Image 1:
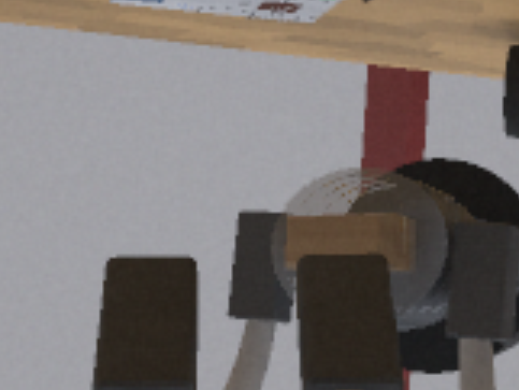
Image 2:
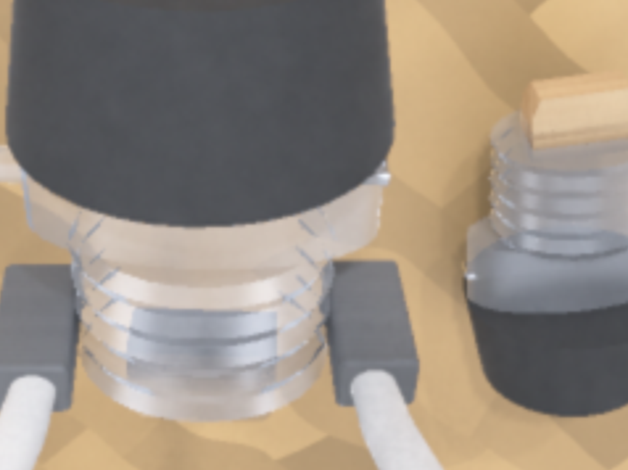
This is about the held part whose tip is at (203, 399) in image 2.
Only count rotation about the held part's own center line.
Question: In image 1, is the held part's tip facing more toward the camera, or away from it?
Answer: Toward

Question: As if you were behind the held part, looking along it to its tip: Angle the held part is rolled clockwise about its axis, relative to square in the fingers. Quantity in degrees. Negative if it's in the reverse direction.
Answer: +4
